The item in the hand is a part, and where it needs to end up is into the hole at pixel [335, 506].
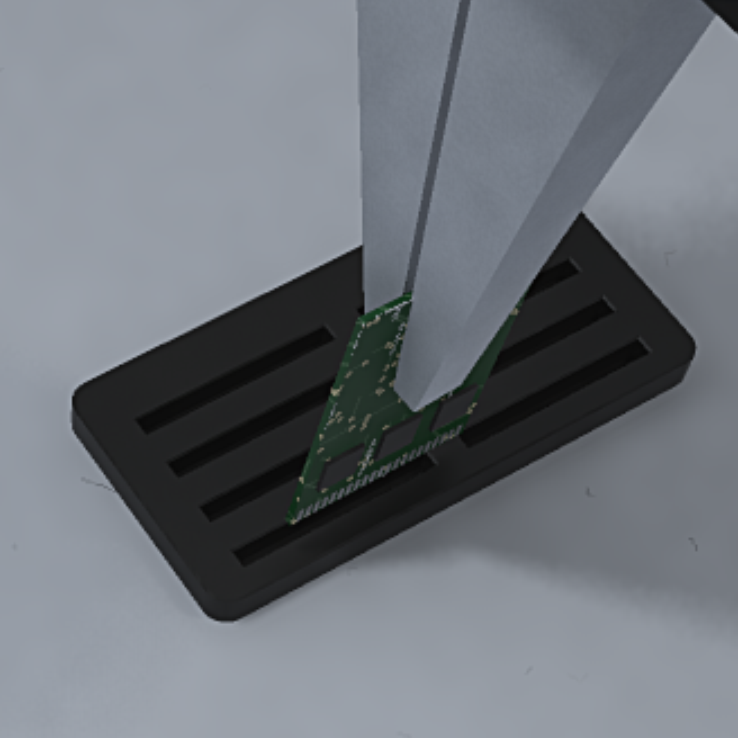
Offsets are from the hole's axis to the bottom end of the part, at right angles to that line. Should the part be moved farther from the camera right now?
No
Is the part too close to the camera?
No.
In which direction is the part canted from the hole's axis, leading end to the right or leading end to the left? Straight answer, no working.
left
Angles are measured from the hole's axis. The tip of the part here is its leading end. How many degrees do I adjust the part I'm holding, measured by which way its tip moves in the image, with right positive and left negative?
5.3°
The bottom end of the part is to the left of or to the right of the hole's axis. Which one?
right
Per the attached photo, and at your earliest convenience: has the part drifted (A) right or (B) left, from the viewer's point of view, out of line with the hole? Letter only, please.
A
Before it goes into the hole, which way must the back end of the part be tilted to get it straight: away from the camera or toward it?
The back end must be tilted 3.2° toward the camera.
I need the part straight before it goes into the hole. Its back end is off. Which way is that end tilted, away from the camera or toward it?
Away from the camera.
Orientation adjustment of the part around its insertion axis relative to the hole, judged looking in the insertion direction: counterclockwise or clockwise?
clockwise
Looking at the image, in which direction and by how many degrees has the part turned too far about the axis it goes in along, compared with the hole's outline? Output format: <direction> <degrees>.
counterclockwise 3.2
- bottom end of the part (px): [374, 475]
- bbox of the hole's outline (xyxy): [233, 449, 436, 565]
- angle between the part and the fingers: 6.1°
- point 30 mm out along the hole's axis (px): [355, 419]
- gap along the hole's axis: 7.7 mm
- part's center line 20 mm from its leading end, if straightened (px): [389, 416]
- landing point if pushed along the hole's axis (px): [369, 497]
